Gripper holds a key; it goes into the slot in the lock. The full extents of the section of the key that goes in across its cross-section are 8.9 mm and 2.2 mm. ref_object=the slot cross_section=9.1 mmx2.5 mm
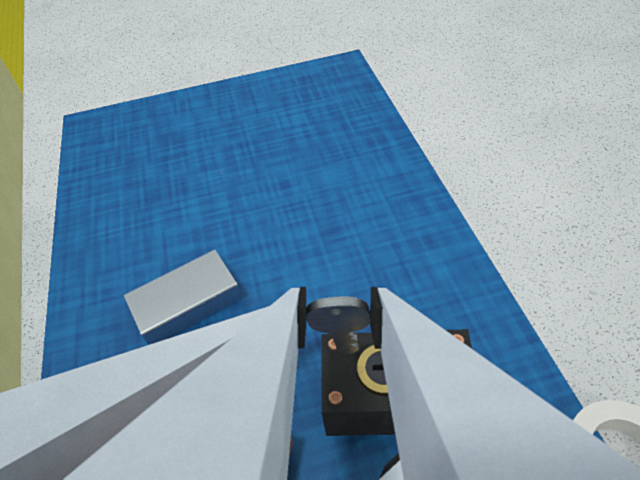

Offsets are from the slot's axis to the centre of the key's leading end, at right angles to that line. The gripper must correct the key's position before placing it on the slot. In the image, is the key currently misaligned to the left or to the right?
To the left

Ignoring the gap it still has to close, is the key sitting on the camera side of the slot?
No

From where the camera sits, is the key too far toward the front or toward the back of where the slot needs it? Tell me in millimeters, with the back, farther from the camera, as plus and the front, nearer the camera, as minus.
+3.9 mm

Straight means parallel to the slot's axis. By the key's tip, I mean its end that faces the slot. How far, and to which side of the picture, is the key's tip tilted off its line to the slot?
5° to the right

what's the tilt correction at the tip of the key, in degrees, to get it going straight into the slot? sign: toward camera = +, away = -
+6°
